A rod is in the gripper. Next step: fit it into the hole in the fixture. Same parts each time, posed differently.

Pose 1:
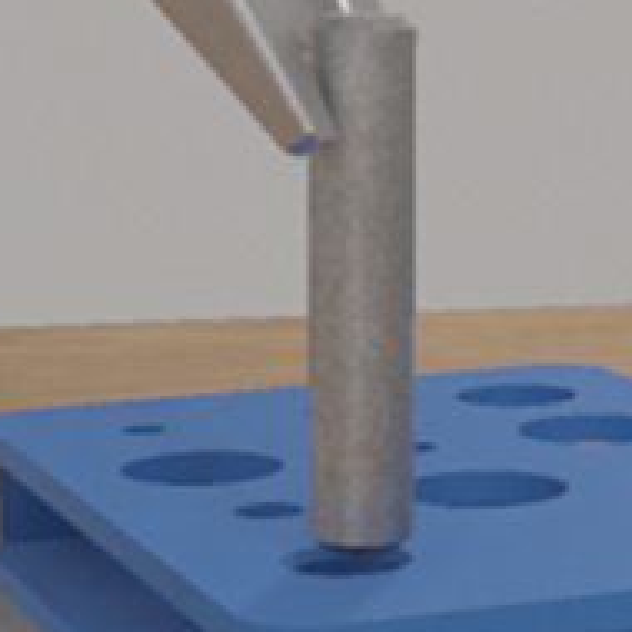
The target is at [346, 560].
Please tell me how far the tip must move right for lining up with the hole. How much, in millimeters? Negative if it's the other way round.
-2
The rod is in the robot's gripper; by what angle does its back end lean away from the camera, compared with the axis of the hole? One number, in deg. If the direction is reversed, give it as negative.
0
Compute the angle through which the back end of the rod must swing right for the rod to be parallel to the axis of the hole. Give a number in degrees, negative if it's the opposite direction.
-2
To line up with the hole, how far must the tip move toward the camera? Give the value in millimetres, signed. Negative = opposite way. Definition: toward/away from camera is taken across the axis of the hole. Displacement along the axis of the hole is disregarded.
-2
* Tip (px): [360, 545]

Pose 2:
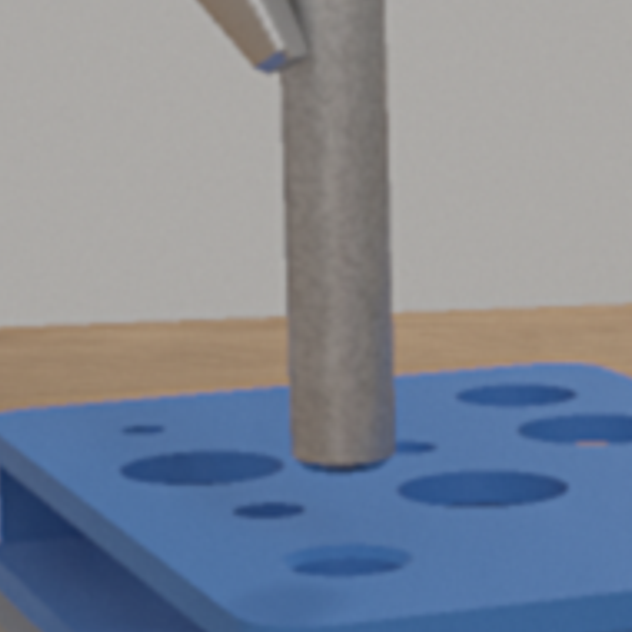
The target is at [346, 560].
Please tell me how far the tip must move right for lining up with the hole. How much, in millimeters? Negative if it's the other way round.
0
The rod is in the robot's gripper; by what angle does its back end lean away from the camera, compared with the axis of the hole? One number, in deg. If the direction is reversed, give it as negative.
0
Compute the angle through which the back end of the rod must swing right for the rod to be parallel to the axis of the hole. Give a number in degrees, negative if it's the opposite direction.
0
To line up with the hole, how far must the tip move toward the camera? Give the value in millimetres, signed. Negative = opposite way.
0
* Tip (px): [343, 465]

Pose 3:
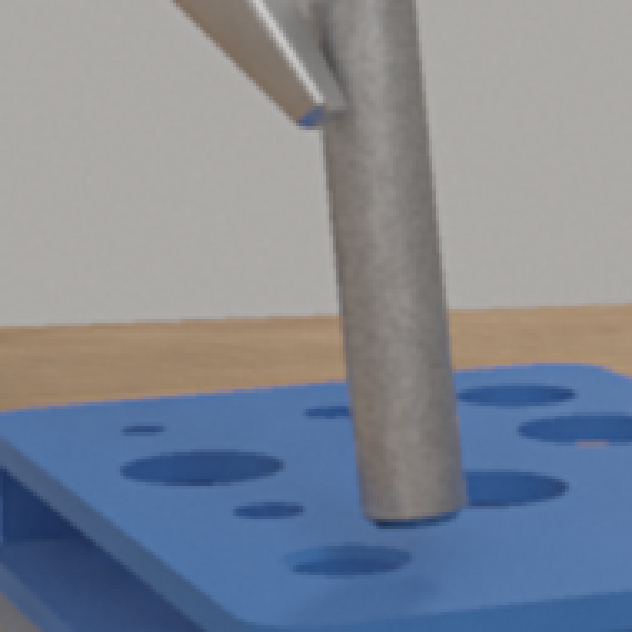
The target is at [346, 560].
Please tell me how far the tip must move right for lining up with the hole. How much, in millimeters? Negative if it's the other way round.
-10
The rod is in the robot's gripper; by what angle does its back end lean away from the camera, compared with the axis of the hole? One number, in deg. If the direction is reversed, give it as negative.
3
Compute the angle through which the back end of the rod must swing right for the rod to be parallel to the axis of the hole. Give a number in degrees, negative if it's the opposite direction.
5
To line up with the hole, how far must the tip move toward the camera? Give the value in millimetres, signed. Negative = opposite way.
-6
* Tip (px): [415, 521]

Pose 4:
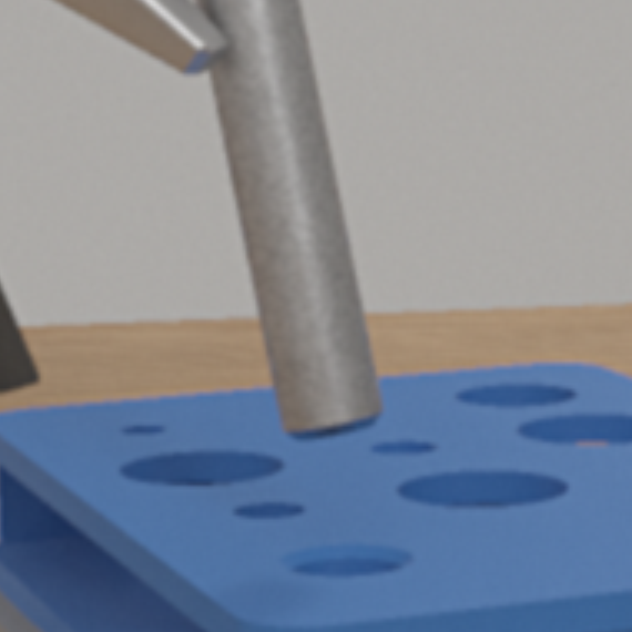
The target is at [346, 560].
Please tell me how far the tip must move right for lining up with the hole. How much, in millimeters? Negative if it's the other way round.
1
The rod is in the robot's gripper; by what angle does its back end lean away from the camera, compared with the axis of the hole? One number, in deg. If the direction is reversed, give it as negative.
6
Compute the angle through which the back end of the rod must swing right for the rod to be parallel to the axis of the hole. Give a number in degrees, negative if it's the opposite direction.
10
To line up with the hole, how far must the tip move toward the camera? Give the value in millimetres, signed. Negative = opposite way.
7
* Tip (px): [335, 432]

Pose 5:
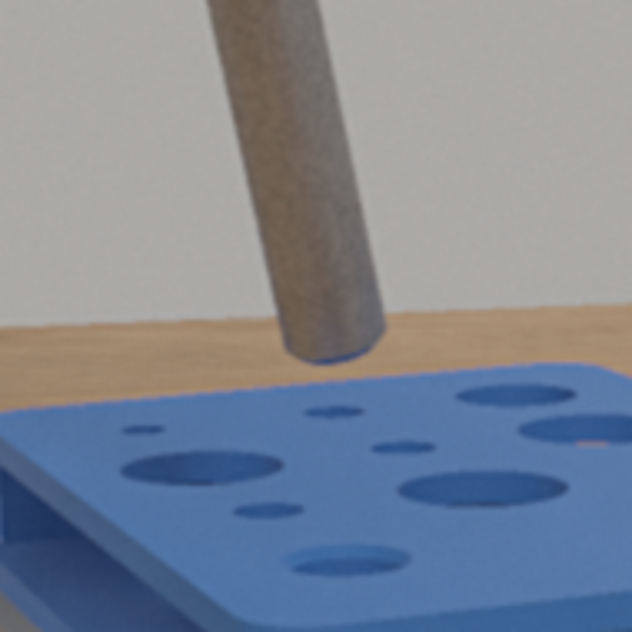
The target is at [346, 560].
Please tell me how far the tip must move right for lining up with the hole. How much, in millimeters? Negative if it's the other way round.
0
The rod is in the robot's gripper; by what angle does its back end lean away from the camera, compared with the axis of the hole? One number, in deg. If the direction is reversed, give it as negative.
-15
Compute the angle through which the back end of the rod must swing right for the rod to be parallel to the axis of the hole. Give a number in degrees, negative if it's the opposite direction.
10
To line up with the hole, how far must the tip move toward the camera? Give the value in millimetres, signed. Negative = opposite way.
0
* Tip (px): [338, 347]

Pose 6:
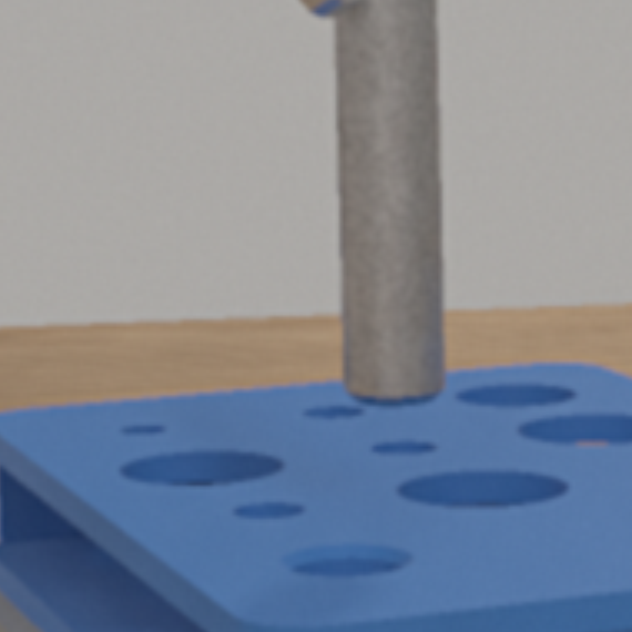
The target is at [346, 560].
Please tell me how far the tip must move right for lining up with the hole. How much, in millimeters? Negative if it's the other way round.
-8
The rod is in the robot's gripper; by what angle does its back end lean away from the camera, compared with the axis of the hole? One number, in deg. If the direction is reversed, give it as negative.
0
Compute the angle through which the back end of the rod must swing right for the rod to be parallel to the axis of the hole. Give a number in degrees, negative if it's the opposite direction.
0
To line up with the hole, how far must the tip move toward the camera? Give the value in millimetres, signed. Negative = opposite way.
15
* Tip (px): [395, 399]
